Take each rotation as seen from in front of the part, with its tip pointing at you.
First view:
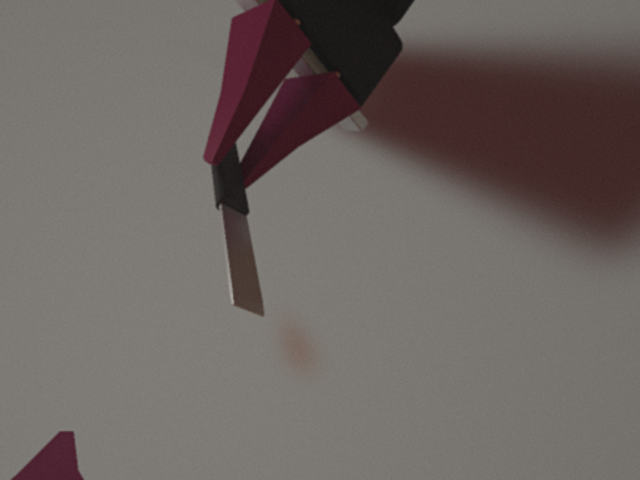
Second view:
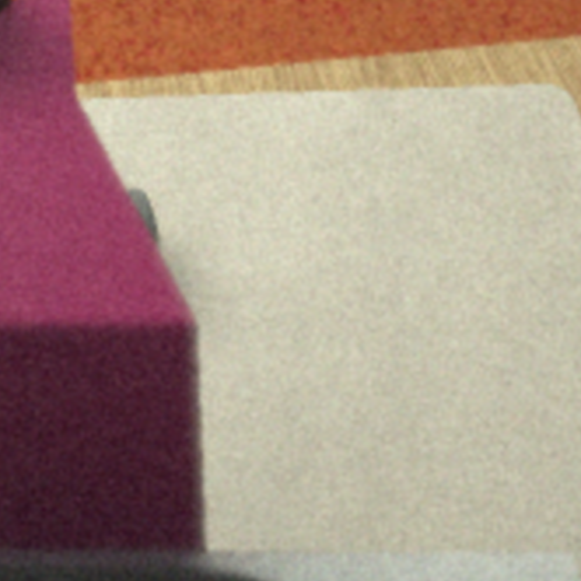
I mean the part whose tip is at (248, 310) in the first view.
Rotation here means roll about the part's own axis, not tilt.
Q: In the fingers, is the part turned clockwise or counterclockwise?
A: Counterclockwise

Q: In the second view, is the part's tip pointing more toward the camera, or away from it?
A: Away

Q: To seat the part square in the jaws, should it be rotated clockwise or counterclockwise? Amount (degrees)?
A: Clockwise, 12°
